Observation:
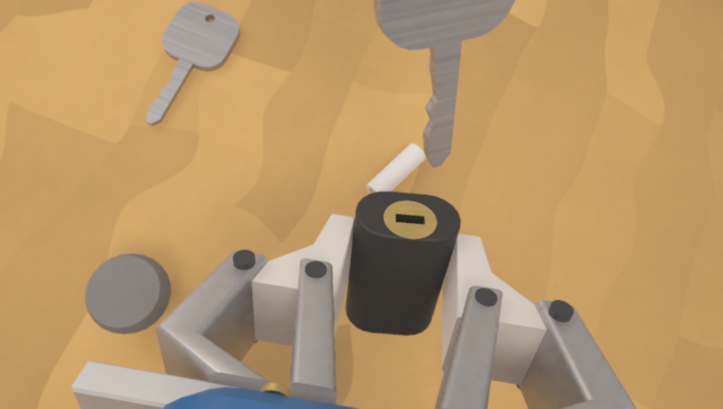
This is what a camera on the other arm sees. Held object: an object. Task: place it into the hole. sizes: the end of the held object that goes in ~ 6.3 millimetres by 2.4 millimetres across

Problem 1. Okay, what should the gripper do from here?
Swing the object's back end 7° to the right, pivoting on its leading end. Roll it 23° clockwise, as seen from its back end. Shift the object 3 mm to the left and 9 mm toward the viewer. Then slide it straight in.

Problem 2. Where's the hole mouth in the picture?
x=410, y=219

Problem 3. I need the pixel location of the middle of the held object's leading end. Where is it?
x=434, y=163

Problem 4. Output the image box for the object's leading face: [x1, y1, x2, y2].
[428, 160, 440, 167]

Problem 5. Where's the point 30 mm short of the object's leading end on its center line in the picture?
x=444, y=40

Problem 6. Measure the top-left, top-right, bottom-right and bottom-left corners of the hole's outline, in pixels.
x=395, y=213, x=424, y=216, x=425, y=224, x=395, y=222

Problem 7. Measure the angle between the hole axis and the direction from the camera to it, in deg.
46°

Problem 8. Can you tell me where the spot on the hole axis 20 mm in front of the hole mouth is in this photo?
x=424, y=150

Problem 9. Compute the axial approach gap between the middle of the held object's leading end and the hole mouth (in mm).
10 mm

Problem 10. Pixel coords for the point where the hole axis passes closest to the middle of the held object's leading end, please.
x=416, y=187

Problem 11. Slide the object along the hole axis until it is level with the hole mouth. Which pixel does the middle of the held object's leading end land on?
x=427, y=195
